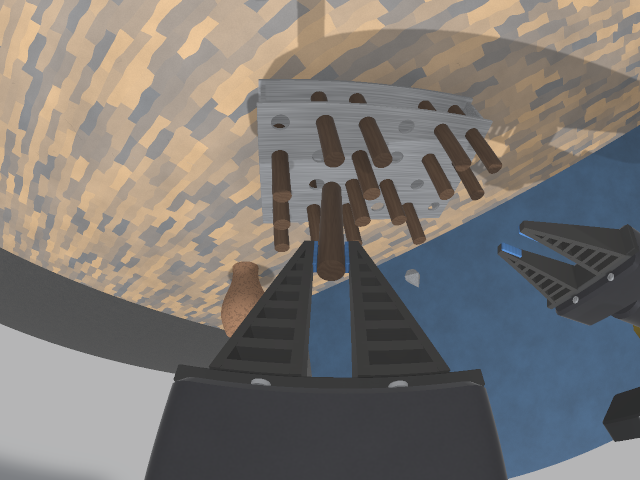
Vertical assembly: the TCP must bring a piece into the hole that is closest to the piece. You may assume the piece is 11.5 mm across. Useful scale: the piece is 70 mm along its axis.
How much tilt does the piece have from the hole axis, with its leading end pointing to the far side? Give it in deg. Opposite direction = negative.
+20

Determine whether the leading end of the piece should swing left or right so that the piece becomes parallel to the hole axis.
left

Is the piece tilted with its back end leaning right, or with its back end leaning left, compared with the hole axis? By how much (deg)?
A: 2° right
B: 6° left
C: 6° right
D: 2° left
B

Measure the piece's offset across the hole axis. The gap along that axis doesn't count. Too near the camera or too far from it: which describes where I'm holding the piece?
Too near the camera.

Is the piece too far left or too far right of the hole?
right

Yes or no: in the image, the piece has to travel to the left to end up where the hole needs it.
Yes

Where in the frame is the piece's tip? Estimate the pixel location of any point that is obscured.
[331, 190]

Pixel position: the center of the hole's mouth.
[320, 156]

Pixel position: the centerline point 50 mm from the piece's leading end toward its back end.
[331, 240]

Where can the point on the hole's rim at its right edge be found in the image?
[328, 154]

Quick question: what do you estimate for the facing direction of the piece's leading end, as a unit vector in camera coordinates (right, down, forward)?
[0.03, -0.59, 0.80]

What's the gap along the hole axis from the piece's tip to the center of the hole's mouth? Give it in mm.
40 mm

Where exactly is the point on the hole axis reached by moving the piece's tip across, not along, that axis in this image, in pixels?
[328, 197]

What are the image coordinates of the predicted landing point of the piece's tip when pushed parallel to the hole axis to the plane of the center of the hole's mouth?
[322, 148]

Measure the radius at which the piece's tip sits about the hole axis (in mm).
7 mm
